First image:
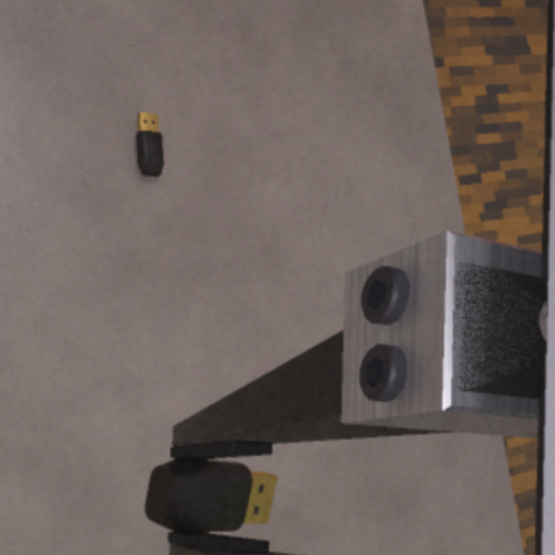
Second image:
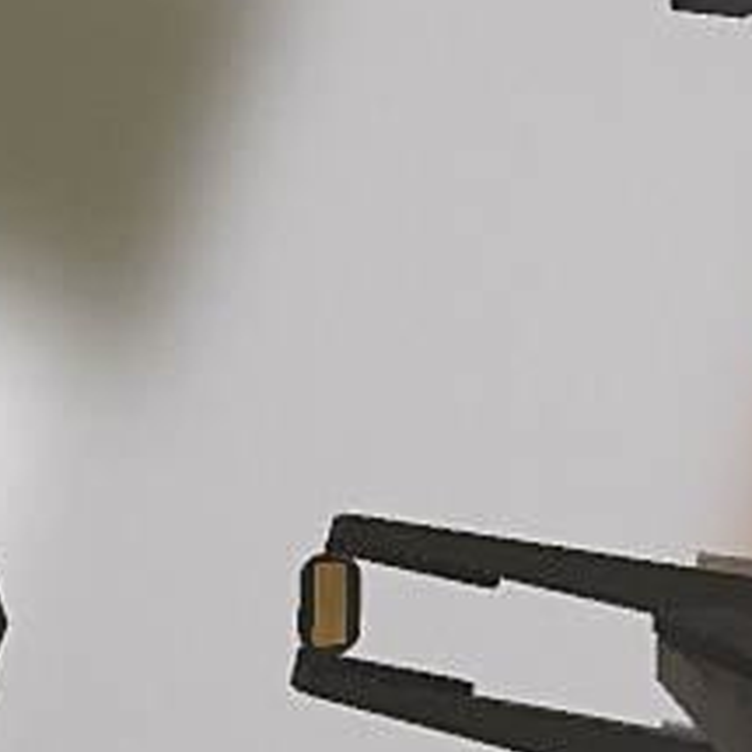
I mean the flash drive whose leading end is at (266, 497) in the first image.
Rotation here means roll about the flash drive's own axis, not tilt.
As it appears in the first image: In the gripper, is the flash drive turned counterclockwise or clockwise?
clockwise

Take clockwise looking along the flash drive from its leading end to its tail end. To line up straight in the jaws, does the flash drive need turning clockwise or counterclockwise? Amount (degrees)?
clockwise, 14°

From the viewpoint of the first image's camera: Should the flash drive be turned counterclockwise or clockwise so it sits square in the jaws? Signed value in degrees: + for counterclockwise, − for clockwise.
14

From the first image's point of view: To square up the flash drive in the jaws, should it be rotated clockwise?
no

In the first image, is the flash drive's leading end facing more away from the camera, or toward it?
away
